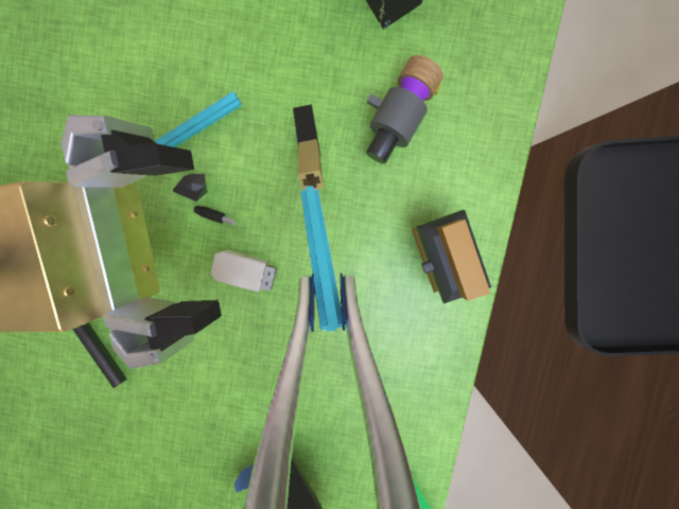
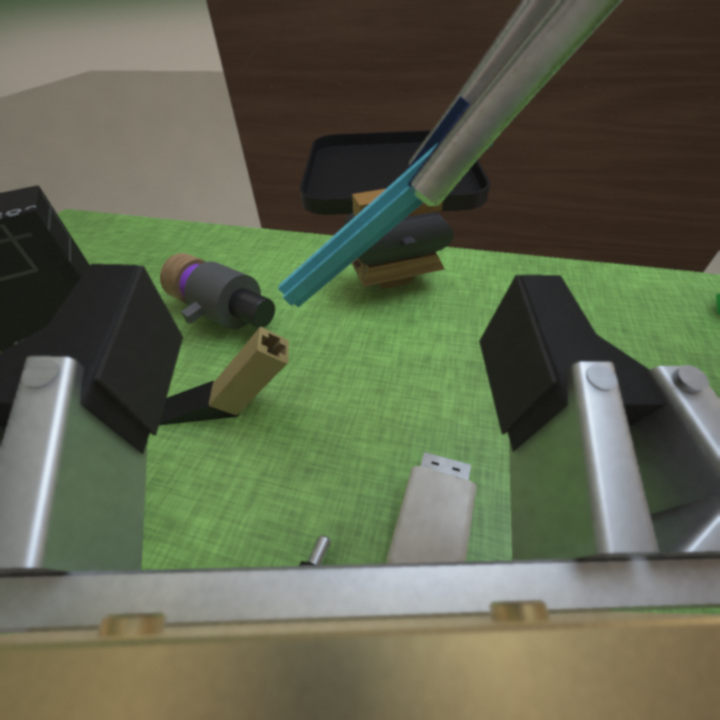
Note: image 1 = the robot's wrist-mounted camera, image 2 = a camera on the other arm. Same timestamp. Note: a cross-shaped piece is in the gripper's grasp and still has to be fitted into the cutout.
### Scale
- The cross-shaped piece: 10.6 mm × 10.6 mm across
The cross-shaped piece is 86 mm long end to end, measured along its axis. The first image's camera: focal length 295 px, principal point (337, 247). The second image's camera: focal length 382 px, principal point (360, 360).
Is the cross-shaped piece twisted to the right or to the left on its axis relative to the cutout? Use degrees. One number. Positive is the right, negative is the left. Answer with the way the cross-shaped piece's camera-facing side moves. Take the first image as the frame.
11
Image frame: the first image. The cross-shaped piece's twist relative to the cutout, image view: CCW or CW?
CW
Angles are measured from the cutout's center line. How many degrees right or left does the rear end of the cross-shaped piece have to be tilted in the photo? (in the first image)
5° left.
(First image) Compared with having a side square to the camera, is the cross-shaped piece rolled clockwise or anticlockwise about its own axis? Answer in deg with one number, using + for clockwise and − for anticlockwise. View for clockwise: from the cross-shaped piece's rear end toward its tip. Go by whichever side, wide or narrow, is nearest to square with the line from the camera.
6
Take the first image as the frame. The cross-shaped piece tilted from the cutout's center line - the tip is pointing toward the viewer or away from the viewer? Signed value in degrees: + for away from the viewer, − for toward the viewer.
-9
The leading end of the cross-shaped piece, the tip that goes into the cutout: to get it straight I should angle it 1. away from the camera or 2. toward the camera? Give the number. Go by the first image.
1
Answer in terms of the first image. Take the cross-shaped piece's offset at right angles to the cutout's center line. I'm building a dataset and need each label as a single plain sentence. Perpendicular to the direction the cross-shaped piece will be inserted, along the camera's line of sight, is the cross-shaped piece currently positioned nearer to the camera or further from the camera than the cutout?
It is positioned nearer to the camera.
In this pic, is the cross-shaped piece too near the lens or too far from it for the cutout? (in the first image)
Too near
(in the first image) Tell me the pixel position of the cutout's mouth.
(311, 181)
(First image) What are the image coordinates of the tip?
(309, 192)
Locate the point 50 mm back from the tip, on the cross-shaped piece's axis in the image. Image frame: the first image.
(321, 260)
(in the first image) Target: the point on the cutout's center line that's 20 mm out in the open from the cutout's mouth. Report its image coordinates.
(312, 198)
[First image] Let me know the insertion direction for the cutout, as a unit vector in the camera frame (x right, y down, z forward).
[-0.09, -0.72, 0.69]
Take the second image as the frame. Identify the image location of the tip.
(289, 296)
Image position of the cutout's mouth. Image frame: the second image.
(273, 345)
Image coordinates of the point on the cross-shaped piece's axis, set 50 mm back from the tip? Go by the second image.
(390, 208)
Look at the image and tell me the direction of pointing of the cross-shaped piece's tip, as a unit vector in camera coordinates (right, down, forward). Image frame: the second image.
[-0.76, 0.54, 0.37]
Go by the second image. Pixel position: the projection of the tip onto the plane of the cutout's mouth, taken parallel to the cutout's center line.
(255, 336)
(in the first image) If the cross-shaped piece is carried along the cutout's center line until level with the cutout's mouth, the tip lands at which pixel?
(308, 170)
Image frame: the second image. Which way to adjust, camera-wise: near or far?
Far.
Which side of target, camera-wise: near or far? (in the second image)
Near.
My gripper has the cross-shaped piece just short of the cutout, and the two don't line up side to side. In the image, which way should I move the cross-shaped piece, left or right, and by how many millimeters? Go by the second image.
Right, 8.4 mm
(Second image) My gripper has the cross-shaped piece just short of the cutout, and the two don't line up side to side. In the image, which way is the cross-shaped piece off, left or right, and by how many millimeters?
Left, 8.4 mm
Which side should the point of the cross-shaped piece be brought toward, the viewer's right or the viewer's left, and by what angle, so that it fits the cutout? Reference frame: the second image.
The viewer's right, 8°
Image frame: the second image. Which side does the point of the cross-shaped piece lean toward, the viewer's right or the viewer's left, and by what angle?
The viewer's left, 8°
